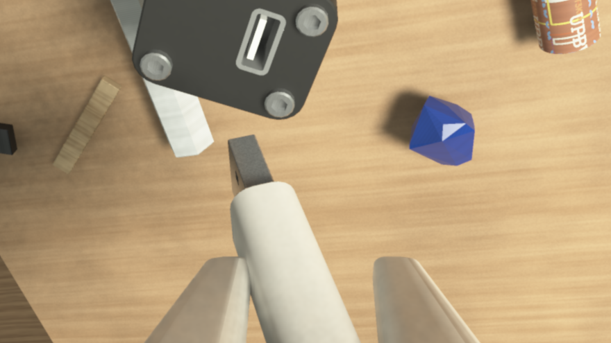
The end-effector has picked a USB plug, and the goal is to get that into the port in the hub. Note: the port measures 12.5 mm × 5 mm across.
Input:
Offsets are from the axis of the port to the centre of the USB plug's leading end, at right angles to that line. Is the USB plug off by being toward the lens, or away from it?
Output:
Away from the lens, 1.9 mm.
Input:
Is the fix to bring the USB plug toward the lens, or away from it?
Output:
Toward the lens, 1.9 mm.
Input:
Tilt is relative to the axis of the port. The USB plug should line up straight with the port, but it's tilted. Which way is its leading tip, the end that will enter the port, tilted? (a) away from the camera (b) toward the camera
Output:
b
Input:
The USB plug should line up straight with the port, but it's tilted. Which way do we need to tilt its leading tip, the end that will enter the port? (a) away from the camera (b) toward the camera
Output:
a
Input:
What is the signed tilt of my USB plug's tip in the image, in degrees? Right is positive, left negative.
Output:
-19.4°
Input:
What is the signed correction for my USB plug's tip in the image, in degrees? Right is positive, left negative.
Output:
19.4°
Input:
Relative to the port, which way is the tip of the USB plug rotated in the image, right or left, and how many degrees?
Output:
Left, 19.4 degrees
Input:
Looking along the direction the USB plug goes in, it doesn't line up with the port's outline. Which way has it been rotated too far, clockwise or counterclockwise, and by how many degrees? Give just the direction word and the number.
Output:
counterclockwise 20.0
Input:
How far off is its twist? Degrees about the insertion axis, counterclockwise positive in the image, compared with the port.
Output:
+20.0
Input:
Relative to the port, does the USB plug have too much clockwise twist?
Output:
No.
